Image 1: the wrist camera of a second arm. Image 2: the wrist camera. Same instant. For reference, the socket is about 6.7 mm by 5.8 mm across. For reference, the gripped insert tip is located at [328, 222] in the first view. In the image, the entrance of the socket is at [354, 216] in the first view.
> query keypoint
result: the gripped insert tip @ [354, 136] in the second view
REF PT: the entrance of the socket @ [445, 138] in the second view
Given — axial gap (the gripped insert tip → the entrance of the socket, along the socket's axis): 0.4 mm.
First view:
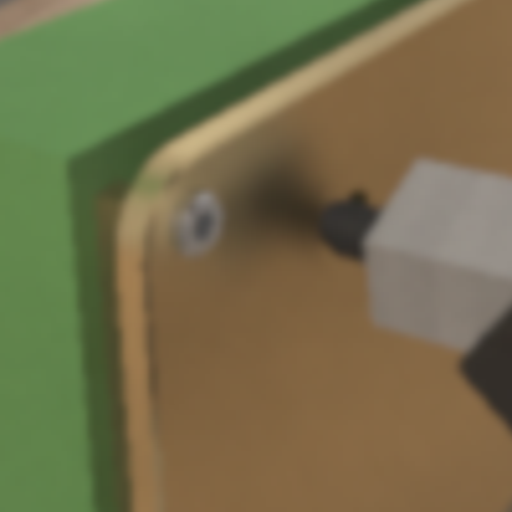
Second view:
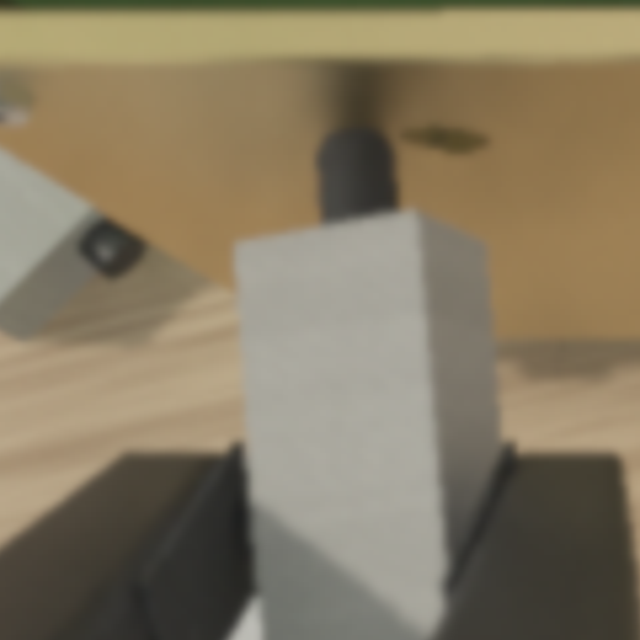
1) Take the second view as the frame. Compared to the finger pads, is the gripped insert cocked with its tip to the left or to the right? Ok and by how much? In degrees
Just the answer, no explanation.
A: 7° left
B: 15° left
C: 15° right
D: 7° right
A

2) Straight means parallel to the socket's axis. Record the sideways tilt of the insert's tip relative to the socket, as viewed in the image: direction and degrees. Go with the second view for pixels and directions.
Left, 7°

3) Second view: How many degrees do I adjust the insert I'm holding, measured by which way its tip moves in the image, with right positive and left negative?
7°

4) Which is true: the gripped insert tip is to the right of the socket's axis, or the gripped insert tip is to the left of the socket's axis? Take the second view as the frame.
Left

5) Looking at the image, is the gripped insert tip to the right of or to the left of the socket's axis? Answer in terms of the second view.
Left
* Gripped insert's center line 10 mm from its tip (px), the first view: [423, 246]
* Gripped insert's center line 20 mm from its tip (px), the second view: [377, 432]
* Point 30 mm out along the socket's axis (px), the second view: [426, 584]
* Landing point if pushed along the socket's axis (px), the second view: [354, 131]
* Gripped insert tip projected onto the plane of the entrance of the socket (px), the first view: [324, 221]
